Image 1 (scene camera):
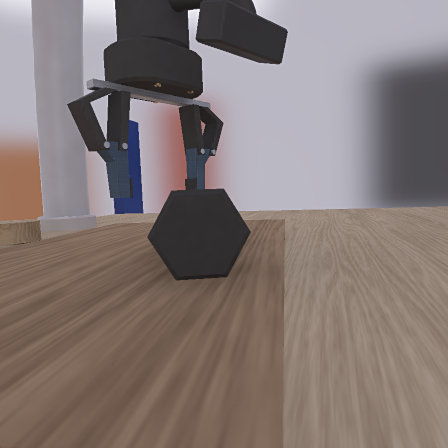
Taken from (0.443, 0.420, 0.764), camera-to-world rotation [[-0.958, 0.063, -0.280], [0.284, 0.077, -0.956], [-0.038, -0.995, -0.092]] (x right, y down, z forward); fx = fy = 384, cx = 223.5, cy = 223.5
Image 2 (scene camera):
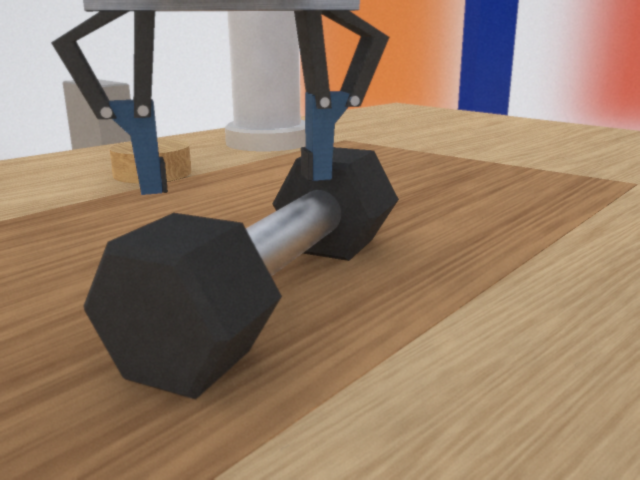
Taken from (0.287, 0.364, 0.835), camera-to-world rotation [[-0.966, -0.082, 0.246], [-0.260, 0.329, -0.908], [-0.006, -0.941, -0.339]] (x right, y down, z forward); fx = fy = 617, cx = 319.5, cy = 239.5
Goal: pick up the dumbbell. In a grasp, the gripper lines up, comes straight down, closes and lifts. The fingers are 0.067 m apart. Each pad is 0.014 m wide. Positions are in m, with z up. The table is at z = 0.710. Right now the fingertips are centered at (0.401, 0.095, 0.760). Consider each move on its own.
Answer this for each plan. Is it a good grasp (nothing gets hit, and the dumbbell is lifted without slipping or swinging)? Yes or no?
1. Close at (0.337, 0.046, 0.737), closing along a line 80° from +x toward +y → No
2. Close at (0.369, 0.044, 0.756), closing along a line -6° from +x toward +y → No
